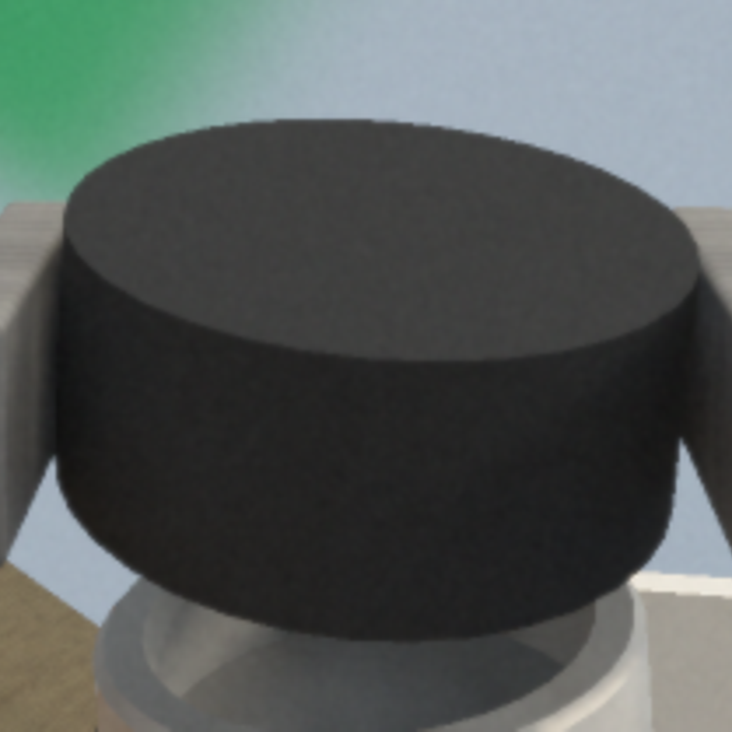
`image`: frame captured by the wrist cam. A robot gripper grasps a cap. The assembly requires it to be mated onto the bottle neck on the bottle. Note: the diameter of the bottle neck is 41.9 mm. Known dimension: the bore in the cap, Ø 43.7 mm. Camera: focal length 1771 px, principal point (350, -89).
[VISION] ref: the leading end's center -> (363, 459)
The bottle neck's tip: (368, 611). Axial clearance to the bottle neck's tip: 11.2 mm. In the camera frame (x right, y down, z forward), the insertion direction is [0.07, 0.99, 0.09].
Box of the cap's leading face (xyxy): [54, 327, 671, 644]
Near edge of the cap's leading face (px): (372, 643)
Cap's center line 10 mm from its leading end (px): (373, 338)
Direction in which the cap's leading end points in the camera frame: [-0.07, 0.98, 0.20]
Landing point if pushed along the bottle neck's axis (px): (373, 599)
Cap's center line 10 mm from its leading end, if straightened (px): (354, 332)
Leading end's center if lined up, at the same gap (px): (358, 469)

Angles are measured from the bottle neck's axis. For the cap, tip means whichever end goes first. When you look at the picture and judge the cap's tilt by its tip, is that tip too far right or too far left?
The tip is too far left.

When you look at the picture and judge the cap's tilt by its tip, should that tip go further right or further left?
The tip should go further right.

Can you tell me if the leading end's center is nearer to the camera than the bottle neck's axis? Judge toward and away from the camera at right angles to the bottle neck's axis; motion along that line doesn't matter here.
No

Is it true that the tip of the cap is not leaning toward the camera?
Yes

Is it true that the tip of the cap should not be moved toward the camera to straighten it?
No
